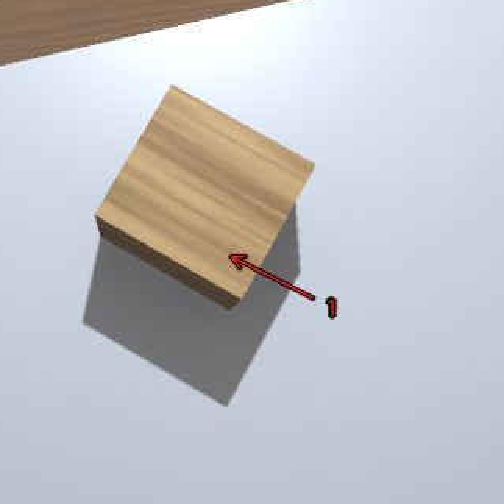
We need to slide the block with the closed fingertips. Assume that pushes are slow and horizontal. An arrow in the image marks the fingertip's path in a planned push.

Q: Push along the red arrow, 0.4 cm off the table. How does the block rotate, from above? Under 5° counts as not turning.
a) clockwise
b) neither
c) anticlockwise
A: a
